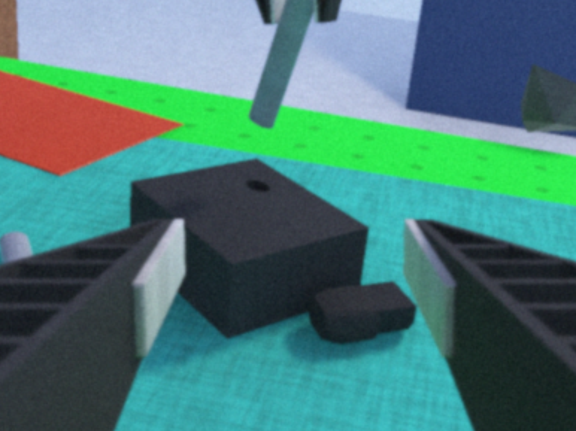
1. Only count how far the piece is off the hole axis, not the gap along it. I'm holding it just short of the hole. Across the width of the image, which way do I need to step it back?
To the right.

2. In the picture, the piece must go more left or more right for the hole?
More right

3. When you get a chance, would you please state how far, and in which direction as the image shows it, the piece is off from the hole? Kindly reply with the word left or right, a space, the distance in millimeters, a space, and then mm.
left 0.9 mm

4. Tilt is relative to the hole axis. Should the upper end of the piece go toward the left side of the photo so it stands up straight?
Yes

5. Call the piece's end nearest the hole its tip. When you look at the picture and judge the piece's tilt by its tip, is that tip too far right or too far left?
The tip is too far left.

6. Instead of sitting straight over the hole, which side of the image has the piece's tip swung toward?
Left

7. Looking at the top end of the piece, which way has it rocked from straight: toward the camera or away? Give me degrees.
Toward the camera, 14°

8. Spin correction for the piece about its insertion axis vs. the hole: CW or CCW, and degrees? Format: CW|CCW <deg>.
CW 26

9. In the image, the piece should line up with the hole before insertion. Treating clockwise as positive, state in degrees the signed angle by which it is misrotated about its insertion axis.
-26°

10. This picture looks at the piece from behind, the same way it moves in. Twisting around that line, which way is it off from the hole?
Counterclockwise.
